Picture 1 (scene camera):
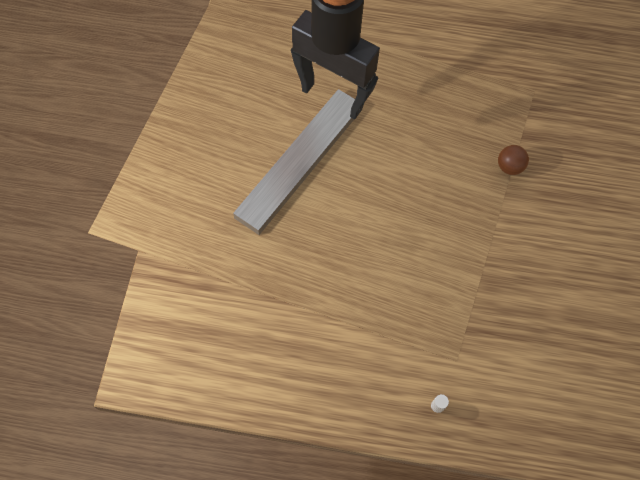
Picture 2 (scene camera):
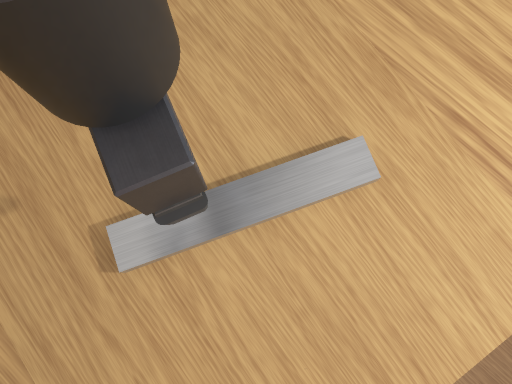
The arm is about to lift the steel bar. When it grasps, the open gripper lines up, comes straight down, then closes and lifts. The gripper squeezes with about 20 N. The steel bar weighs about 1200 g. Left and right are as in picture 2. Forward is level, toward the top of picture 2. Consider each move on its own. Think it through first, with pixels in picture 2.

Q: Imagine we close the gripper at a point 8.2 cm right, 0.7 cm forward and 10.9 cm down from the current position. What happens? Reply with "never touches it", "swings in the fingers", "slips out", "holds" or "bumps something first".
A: Open fingertips: [276, 155] and [305, 217]
Their height above the table: 1.3 cm
Way in: clear.
The fingers overlap it by 0.4 cm from their tips.
Width at the pads: 4.1 cm
Once gripped, the pads press on it head-on.
Weight: about 1200 g
Center of mass: [245, 203], 4.2 cm horizontally from the middle of where it's gripped
That's more twist than the pads can resist.
Answer: swings in the fingers

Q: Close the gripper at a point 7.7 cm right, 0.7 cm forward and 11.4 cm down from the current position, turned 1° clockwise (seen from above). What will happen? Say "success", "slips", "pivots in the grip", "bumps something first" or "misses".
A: Open fingertips: [271, 157] and [298, 219]
Their height above the table: 0.8 cm
Way in: clear.
The fingers overlap it by 0.8 cm from their tips.
Width at the pads: 4.0 cm
Once gripped, the pads press on it head-on.
Weight: about 1200 g
Center of mass: [245, 203], 3.7 cm horizontally from the middle of where it's gripped
That's more twist than the pads can resist.
Answer: pivots in the grip
